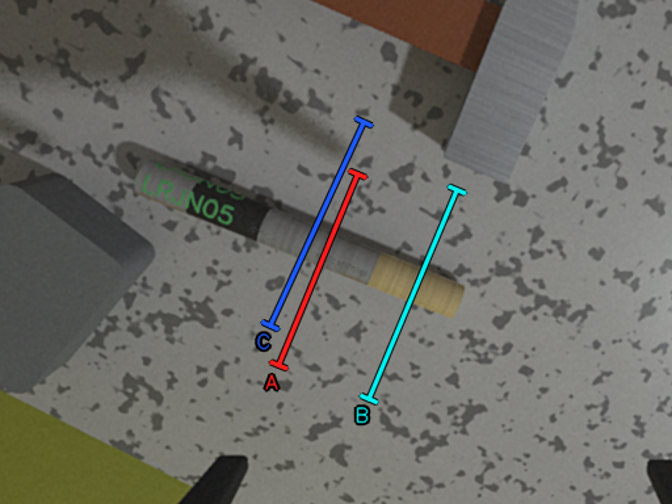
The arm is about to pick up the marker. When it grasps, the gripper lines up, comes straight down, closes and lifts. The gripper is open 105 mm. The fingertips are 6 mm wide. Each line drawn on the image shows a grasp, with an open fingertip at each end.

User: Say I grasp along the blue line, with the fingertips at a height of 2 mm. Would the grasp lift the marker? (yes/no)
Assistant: yes
